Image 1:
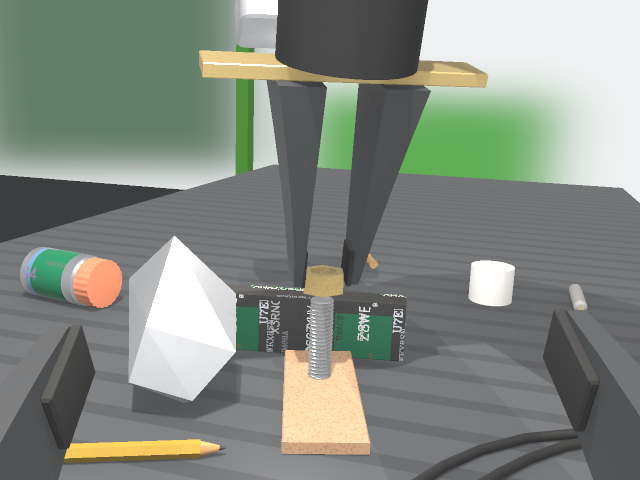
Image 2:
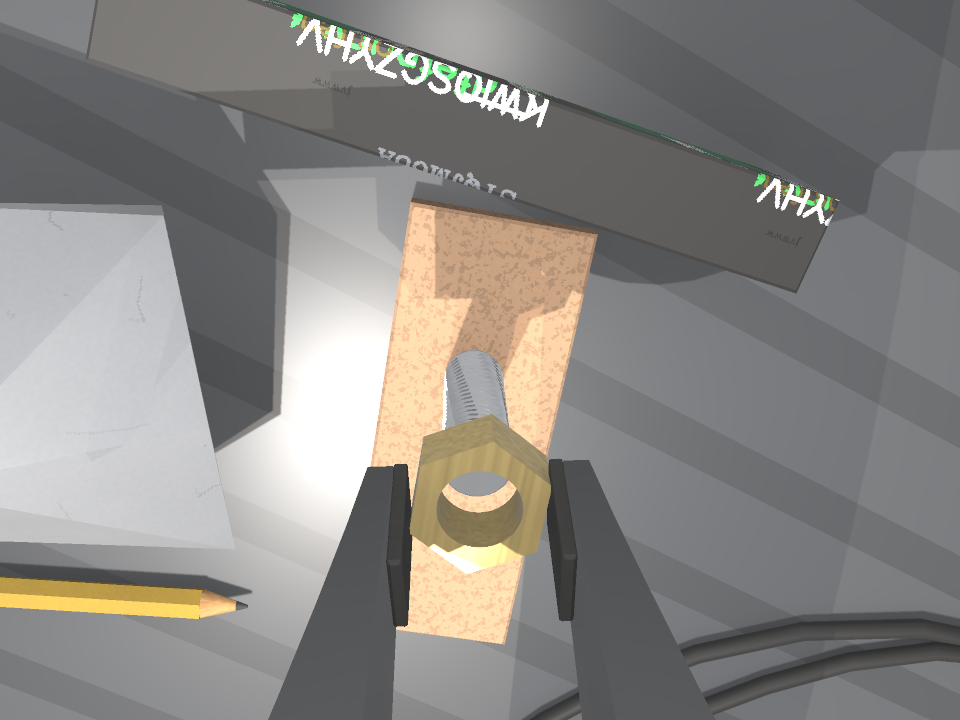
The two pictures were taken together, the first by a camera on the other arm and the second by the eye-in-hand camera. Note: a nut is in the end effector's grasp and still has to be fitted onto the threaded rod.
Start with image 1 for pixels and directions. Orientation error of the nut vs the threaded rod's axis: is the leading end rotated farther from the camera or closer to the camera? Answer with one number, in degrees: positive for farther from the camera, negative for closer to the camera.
0
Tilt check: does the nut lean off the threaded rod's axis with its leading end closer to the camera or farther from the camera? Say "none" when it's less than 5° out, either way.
none
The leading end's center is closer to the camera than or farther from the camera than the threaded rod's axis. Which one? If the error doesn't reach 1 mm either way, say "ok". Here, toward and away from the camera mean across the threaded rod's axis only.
ok
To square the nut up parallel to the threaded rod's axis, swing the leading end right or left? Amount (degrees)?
0°
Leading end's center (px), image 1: [322, 290]
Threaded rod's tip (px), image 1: [322, 299]
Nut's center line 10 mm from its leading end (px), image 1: [323, 271]
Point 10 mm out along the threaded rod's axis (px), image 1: [323, 279]
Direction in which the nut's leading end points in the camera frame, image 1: [-0.03, 0.97, 0.23]
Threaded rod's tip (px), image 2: [477, 465]
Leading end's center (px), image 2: [478, 476]
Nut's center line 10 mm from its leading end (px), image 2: [479, 509]
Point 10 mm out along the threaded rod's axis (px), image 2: [478, 496]
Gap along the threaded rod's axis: 4.2 mm
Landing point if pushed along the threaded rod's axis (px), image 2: [478, 464]
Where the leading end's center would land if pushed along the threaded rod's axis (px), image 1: [322, 298]
